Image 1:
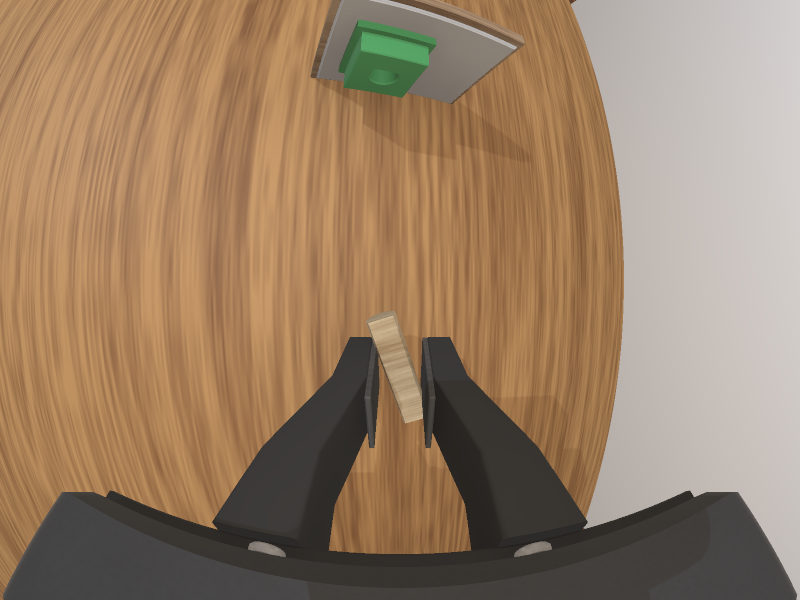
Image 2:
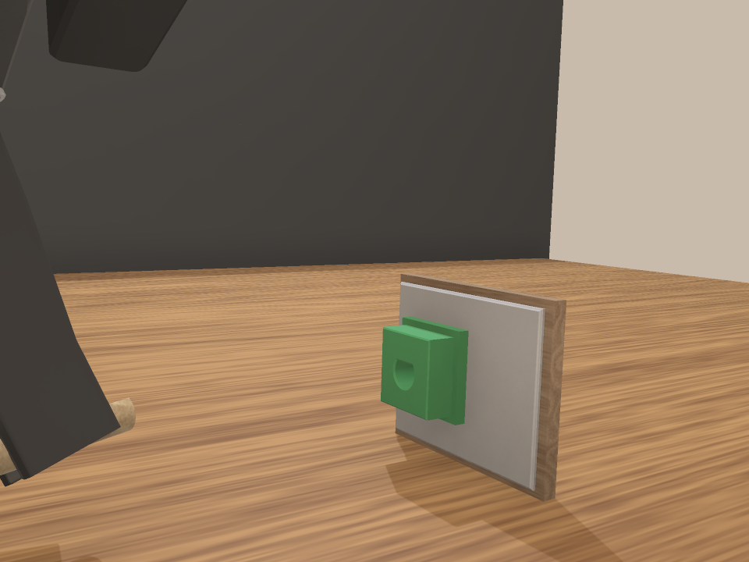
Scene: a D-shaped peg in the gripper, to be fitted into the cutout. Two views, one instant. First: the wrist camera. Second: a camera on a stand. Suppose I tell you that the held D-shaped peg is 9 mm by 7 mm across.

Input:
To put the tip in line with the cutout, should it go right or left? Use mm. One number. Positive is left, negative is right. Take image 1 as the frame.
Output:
-0.2
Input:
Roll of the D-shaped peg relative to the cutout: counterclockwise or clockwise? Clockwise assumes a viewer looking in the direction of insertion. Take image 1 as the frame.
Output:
counterclockwise
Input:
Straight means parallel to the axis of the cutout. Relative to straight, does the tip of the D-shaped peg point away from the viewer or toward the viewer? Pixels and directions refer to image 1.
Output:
toward
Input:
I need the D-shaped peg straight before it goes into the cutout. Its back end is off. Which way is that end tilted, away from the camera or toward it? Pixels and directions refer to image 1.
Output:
Away from the camera.
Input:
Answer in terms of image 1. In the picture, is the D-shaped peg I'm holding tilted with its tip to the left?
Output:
Yes
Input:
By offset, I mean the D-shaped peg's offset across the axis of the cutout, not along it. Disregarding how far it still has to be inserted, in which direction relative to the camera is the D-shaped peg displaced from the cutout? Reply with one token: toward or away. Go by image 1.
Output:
away
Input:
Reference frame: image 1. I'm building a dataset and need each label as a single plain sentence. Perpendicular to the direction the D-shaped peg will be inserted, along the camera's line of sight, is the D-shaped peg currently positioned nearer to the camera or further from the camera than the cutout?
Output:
It is positioned further from the camera.
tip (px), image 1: [380, 316]
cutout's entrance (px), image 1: [383, 76]
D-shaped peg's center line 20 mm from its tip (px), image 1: [401, 376]
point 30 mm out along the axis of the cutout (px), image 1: [382, 154]
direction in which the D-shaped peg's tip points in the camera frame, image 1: [-0.30, -0.93, -0.23]
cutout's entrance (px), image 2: [403, 372]
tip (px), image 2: [122, 411]
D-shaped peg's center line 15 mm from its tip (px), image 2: [63, 430]
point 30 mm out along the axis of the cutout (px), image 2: [310, 384]
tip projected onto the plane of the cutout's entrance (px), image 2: [403, 375]
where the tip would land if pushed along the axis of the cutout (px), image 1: [383, 77]
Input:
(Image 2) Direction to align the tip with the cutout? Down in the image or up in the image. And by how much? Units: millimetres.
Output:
0.8 mm up
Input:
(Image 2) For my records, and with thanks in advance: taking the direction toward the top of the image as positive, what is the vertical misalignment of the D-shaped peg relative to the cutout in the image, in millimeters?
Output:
-0.8 mm
